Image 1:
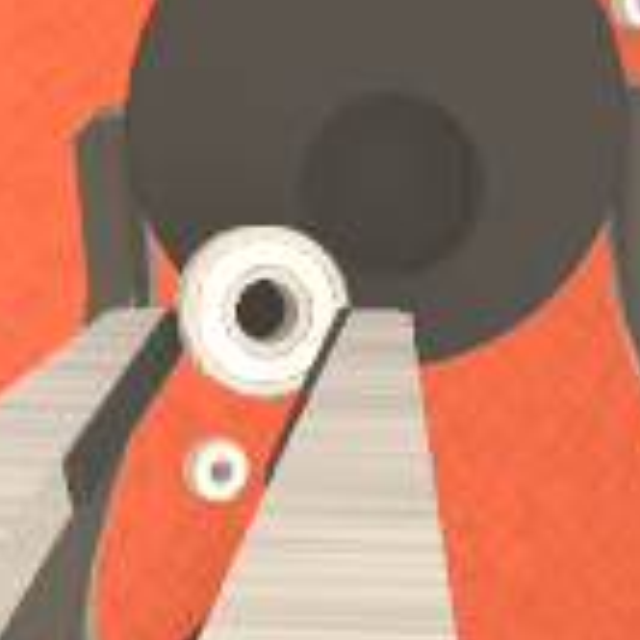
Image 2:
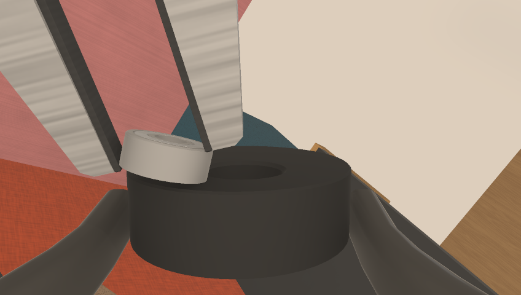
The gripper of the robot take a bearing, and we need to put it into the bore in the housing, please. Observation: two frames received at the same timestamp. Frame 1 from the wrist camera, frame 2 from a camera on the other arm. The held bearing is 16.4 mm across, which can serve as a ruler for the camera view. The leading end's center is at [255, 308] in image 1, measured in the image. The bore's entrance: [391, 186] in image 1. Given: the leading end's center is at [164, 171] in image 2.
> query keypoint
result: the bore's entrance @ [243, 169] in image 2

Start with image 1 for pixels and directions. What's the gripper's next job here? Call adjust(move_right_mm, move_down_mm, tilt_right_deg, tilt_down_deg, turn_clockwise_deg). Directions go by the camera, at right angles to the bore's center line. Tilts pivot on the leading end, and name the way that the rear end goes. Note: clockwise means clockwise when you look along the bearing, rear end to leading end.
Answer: adjust(14.0, -11.8, -13, 4, 0)
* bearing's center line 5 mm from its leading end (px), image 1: [264, 311]
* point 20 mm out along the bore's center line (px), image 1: [402, 198]
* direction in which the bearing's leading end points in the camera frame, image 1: [-0.44, 0.01, 0.90]
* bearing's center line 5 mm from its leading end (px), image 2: [169, 145]
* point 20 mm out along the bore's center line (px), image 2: [242, 76]
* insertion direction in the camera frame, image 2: [0.00, 0.99, 0.16]
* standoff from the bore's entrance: 2.1 mm
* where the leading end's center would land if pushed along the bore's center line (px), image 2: [164, 181]
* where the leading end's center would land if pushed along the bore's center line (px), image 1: [256, 306]
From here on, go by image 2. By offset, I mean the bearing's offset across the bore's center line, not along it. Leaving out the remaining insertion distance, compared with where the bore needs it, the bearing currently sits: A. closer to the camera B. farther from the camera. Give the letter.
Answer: A
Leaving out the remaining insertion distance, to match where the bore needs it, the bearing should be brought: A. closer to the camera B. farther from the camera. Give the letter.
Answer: B
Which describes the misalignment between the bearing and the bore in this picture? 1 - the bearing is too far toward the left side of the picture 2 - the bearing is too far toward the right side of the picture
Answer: 1
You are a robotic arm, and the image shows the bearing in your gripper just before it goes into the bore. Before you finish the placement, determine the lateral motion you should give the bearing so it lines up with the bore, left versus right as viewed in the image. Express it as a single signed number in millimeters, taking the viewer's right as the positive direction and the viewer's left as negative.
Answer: +15.9 mm
